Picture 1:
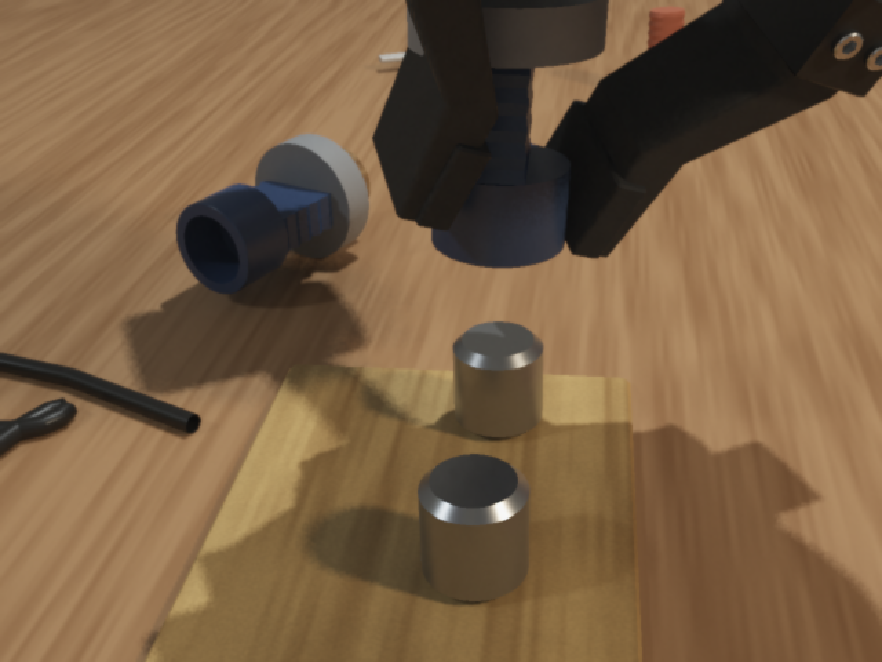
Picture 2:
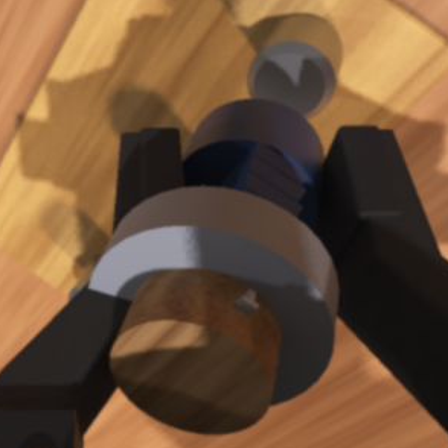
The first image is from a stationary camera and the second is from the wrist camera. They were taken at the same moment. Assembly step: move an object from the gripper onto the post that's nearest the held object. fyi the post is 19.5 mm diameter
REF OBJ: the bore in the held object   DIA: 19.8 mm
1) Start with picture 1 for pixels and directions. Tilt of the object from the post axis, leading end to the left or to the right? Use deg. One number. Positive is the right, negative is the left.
-2

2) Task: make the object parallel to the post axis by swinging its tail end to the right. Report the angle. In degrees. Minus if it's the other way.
-2

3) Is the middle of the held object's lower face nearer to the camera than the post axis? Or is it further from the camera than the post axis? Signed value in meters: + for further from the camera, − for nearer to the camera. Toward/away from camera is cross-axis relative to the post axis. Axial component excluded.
-0.0050

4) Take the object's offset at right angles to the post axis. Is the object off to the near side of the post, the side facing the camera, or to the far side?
near

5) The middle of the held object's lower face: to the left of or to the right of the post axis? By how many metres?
0.0001 m right

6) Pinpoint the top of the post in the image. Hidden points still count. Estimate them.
(498, 338)

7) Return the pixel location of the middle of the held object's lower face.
(498, 241)

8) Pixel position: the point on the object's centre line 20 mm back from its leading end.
(501, 143)

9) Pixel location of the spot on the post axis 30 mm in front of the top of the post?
(497, 207)

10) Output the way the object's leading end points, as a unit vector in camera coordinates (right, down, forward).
[-0.01, 0.88, 0.48]

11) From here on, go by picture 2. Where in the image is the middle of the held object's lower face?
(255, 158)

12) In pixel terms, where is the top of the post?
(288, 86)

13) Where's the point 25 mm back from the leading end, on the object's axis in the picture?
(232, 231)

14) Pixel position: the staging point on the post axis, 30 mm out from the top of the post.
(263, 152)

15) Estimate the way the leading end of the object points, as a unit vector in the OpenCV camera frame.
[0.32, -0.57, 0.76]

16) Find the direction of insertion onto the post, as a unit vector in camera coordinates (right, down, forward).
[0.36, -0.56, 0.75]

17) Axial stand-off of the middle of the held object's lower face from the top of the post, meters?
0.0250 m

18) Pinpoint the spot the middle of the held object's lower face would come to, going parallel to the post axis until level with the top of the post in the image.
(276, 104)

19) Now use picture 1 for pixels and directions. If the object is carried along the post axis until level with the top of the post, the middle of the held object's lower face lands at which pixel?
(498, 350)
